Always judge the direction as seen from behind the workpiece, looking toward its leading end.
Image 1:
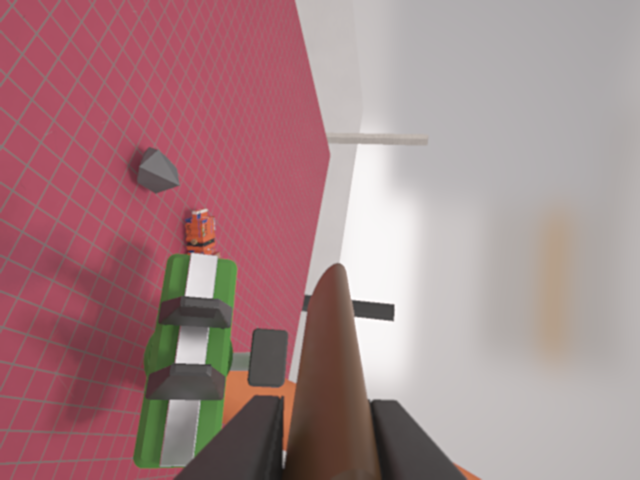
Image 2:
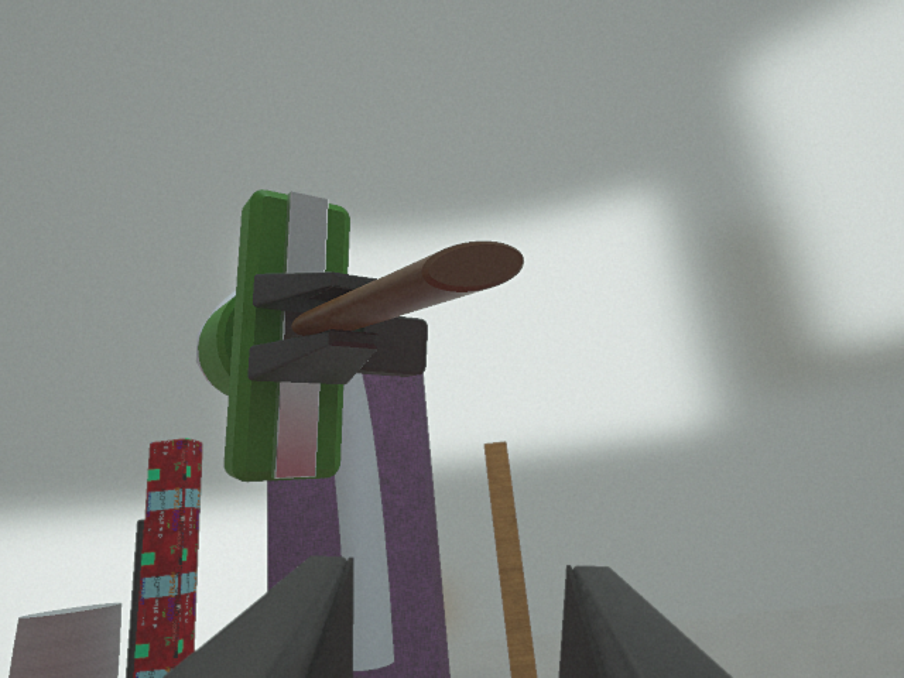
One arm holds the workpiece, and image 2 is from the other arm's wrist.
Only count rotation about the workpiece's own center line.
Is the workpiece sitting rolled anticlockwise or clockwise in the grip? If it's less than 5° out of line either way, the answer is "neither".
clockwise
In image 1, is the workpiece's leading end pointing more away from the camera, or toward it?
away
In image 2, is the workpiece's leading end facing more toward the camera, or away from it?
toward
